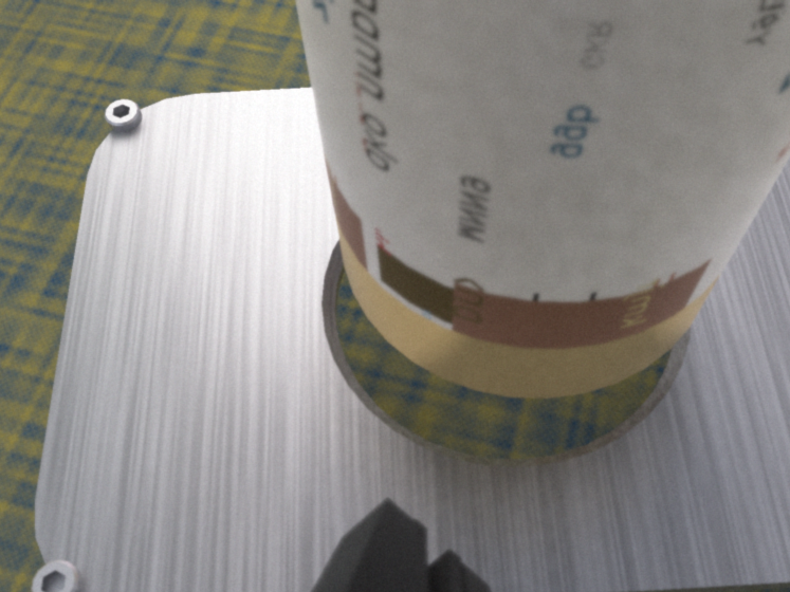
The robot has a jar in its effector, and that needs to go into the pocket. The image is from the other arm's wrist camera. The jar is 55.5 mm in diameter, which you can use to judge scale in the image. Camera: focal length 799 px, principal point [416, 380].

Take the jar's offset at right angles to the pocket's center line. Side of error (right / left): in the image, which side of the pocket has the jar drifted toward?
Right
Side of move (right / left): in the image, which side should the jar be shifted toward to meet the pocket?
Left
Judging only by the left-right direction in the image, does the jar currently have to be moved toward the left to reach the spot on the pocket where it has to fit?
Yes
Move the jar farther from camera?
No
